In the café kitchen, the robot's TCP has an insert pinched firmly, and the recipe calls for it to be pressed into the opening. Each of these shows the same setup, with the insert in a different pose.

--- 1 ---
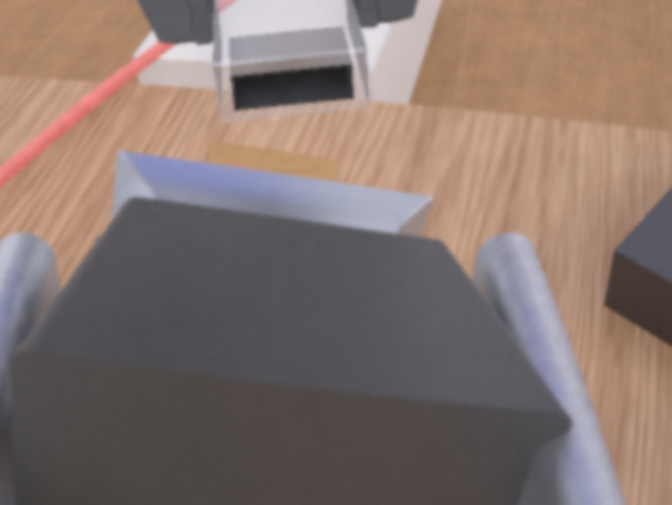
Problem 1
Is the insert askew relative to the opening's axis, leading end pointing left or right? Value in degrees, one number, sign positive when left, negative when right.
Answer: -2

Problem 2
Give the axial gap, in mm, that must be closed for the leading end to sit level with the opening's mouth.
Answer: 11.1 mm

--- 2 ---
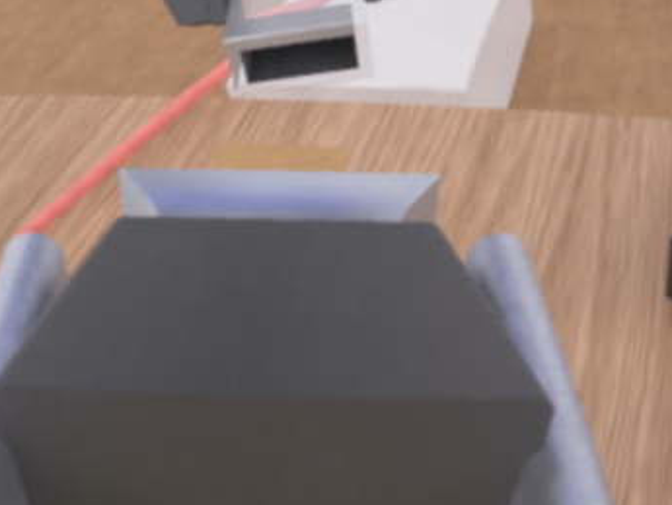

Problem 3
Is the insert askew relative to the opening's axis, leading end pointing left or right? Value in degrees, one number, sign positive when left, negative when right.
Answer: 0

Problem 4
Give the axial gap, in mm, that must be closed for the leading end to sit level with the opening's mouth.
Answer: 19.2 mm

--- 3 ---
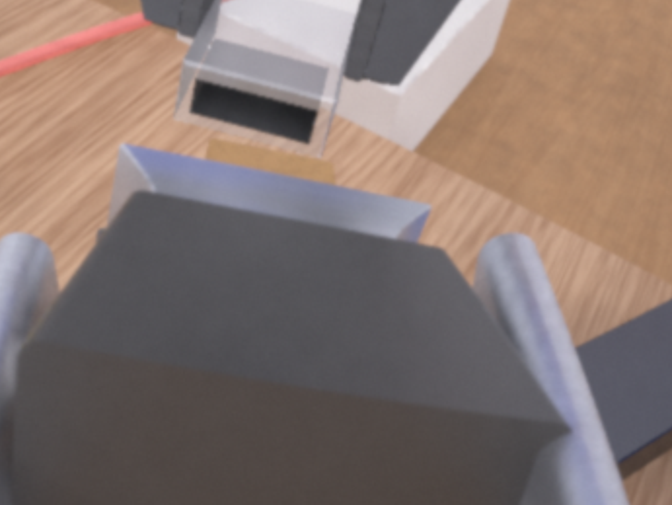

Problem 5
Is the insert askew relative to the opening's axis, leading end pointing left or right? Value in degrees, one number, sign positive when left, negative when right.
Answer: 9

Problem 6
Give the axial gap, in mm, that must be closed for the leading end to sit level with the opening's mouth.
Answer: 6.3 mm

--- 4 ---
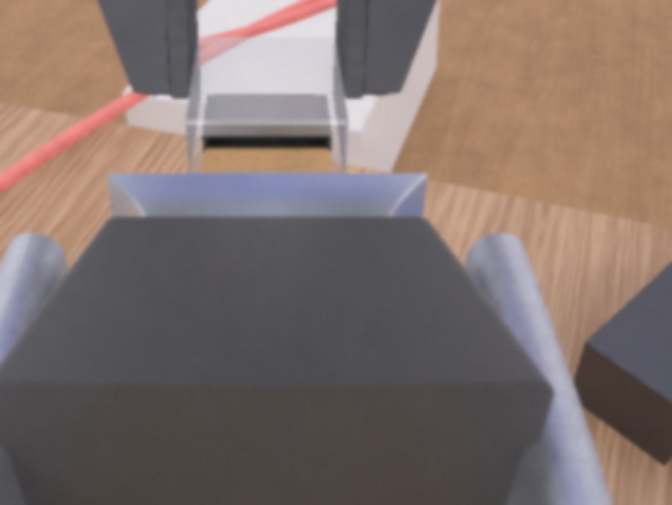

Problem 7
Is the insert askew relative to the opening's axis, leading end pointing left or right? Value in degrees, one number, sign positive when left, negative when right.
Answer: 0

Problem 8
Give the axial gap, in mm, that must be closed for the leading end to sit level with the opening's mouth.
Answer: 2.4 mm

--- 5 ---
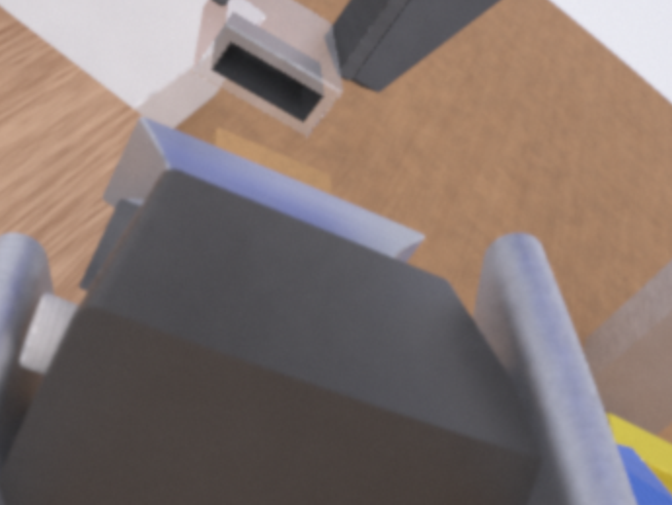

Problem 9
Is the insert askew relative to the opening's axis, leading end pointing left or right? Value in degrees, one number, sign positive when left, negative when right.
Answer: 0

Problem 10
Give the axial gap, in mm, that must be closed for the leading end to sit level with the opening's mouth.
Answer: 21.0 mm

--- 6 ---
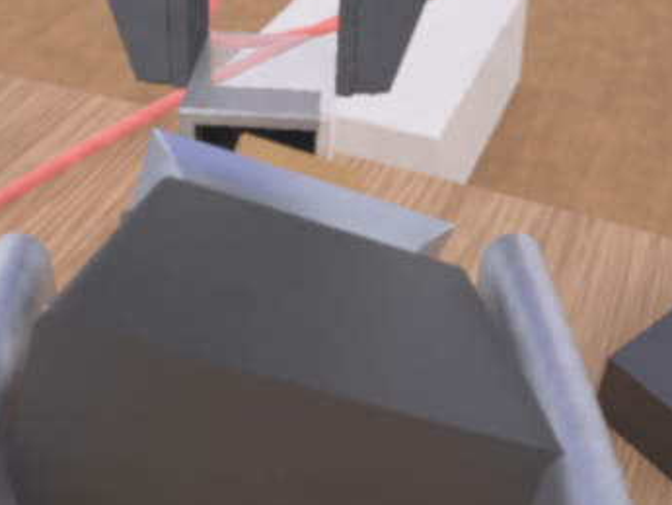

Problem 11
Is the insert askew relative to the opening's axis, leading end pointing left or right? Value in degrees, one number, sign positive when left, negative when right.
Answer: 2

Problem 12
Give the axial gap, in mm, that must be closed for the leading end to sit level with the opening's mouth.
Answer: 7.1 mm
